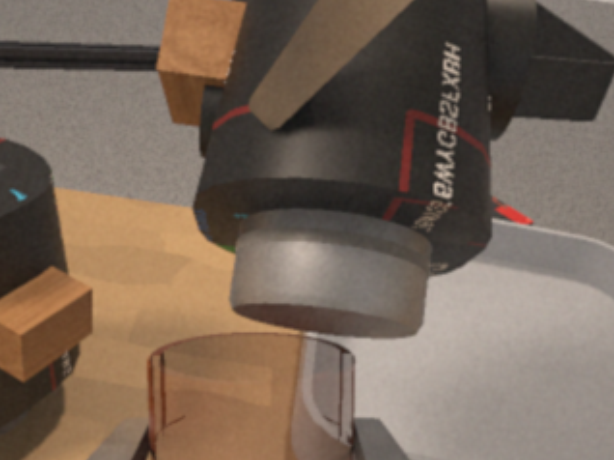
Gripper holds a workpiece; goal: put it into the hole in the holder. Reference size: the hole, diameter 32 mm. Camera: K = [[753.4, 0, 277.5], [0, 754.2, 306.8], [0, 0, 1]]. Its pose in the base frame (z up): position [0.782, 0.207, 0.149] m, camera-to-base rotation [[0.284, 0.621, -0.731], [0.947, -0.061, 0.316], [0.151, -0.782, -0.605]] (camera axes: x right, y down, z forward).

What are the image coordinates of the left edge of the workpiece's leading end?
x=232, y=310

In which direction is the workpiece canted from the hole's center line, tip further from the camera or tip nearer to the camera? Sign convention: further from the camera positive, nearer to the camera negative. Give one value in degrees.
-20

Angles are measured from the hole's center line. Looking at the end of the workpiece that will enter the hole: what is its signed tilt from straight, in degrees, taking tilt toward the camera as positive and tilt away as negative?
20°

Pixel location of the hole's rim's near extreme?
x=247, y=380

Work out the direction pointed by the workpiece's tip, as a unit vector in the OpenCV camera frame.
[-0.14, 0.98, -0.16]

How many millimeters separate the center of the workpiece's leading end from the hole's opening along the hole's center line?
8.1 mm

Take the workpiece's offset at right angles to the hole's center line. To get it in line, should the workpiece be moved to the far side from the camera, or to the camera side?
To the far side from the camera, 10.3 mm.

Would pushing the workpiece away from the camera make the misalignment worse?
No

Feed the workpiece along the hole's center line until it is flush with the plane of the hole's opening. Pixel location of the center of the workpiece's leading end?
x=323, y=371

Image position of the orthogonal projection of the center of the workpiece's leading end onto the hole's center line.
x=251, y=309

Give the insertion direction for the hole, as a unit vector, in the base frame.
[0.47, 0.00, -0.88]

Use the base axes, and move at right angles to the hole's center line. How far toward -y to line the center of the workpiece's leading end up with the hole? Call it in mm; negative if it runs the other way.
7.9

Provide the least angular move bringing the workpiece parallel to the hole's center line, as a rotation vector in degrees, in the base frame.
[12, 16, 7]

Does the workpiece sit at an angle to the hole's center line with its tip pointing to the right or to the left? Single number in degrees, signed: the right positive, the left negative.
-8

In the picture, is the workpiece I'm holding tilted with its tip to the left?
Yes

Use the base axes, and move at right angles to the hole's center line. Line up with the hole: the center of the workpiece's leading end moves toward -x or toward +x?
-x

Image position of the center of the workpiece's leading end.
x=323, y=322

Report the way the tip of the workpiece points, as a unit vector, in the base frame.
[0.68, -0.24, -0.69]

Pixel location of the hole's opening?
x=251, y=354
